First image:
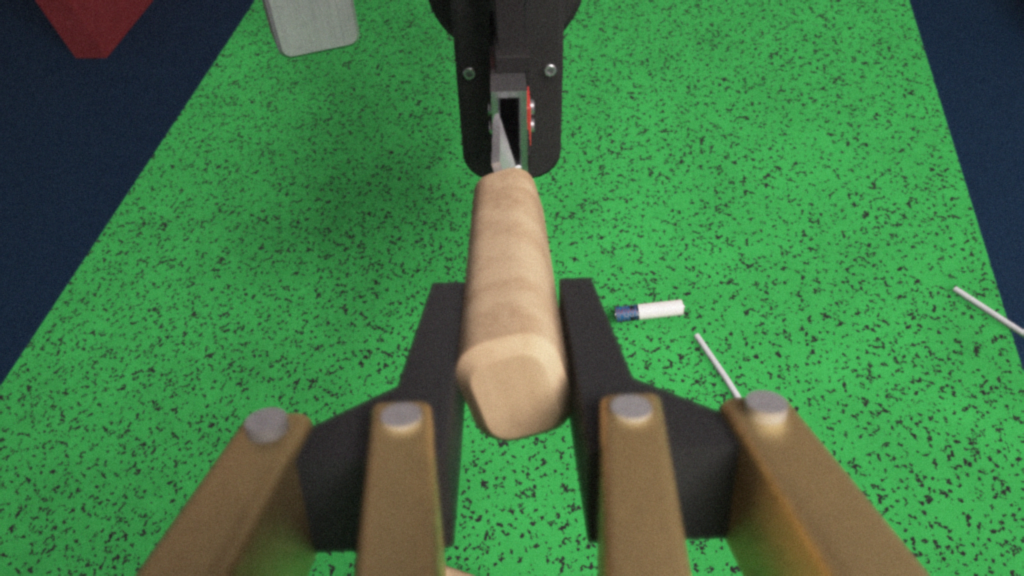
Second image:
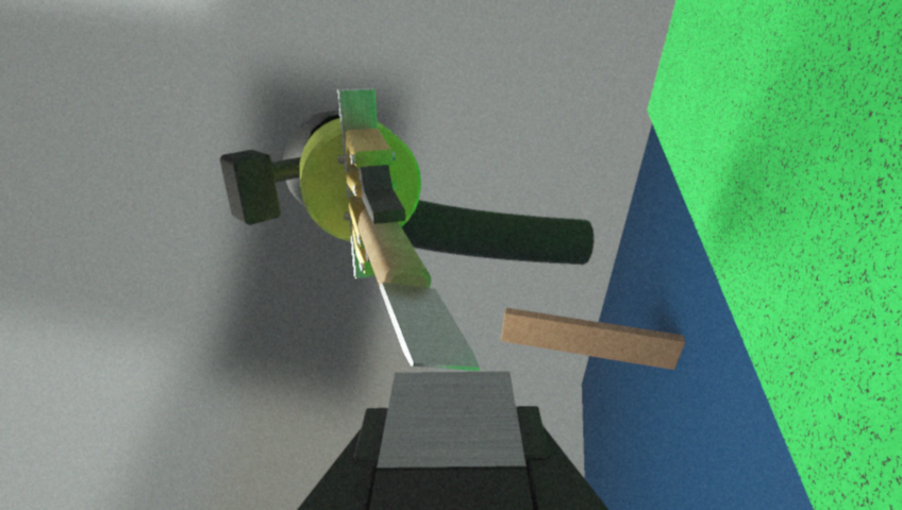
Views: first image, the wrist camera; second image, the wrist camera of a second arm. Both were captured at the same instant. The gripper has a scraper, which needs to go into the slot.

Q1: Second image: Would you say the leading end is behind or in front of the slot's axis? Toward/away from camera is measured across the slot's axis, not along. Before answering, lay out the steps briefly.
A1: The second image: leading end at [446, 367], slot at [452, 389]
The first image: leading end at [506, 144], slot at [510, 134]
Let g be the gap along the axis, d the offset away from the second image's camera, and s the offset to the right in the second image
s ≈ -1.6 mm
In the second image it looks 5.7 mm out along the axis: 0.59 g - 0.81 d - 0.01 s = 5.7
In the first image it looks -1.1 mm across the axis (right is positive): 1.0 d + 0.01 s = -1.1
Solving: g = 8.1 mm, d = -1.1 mm
Final answer: in front
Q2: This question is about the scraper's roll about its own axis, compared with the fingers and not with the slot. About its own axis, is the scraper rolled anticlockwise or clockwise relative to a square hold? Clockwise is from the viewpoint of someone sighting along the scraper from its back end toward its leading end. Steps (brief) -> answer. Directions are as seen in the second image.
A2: Across its leading end, its midline runs from [412, 364] to [479, 369]
Square in the fingers, that would run from [411, 373] to [480, 360]
So it's rolled about 16° anticlockwise
Final answer: anticlockwise
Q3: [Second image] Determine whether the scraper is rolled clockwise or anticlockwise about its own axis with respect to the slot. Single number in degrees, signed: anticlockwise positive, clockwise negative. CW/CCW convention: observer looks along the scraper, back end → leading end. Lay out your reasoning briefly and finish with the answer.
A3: Across its leading end, its midline runs from [412, 364] to [479, 369]
Matched to the slot, that would run from [411, 373] to [480, 360]
So it's rolled about 16° anticlockwise
Final answer: 16
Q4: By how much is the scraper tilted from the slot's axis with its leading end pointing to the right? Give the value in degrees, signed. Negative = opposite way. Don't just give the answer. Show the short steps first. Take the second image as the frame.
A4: Leading end at [446, 367]
50 mm back along its center line: [408, 287]
If it were straight, that would be at [448, 285]
The difference has a component of 40.5 px to the left
At about 2.89 px/mm, that's 40.5 / 2.89 = 14.0 mm
Its back end leans asin(14.0 / 50) = 16° that way, so its leading end points to the right
Final answer: 16
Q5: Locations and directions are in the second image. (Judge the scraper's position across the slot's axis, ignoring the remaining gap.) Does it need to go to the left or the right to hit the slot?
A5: right
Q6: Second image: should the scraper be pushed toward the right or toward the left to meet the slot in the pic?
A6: toward the right
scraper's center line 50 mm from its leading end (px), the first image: [508, 202]
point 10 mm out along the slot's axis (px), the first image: [511, 152]
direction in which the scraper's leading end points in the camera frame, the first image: [-0.02, -0.45, 0.89]
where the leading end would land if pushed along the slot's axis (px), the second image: [446, 386]
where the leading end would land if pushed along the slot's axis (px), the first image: [506, 129]
